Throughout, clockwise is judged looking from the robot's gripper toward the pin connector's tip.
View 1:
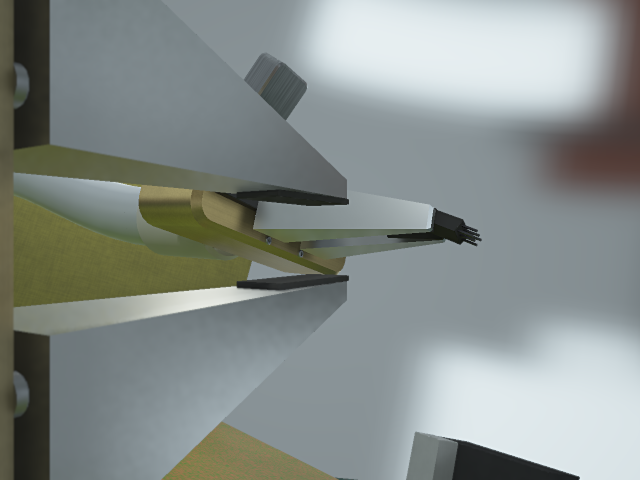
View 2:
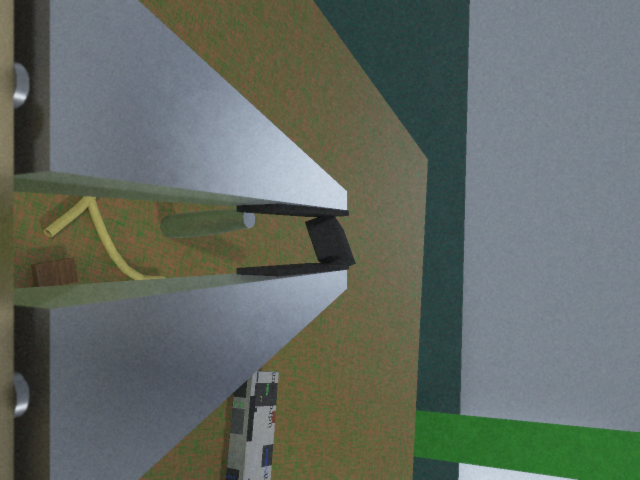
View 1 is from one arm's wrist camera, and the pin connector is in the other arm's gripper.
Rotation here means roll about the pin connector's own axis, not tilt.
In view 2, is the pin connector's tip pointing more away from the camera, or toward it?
away
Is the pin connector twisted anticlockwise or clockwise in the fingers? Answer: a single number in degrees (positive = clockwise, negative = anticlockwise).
-21.0
